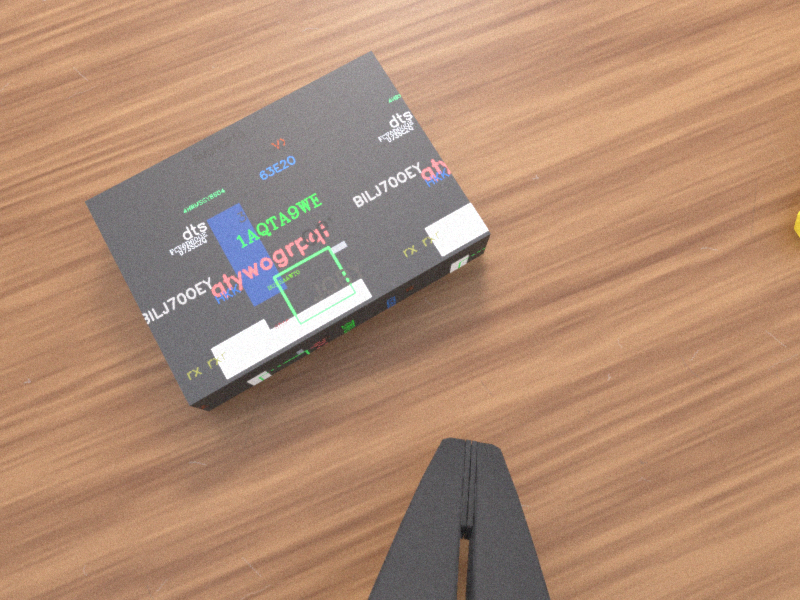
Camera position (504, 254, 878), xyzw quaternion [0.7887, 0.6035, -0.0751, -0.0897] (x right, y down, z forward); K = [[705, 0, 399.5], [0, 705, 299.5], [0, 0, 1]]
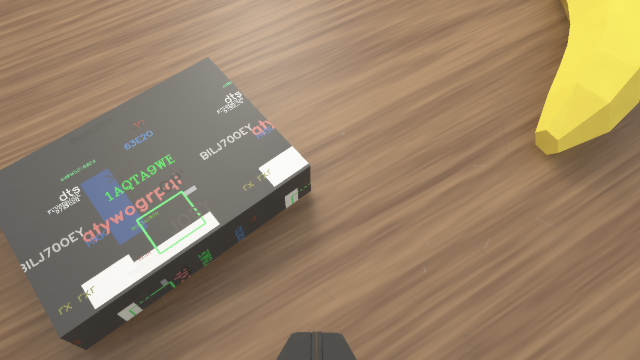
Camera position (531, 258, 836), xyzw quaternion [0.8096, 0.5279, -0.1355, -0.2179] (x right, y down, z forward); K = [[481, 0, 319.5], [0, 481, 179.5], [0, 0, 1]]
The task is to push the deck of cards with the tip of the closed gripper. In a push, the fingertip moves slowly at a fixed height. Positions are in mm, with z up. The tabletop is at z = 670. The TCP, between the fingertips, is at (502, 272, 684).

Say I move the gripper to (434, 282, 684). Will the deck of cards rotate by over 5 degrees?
Yes

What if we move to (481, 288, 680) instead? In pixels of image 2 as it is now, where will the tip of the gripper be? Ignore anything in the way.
(336, 260)
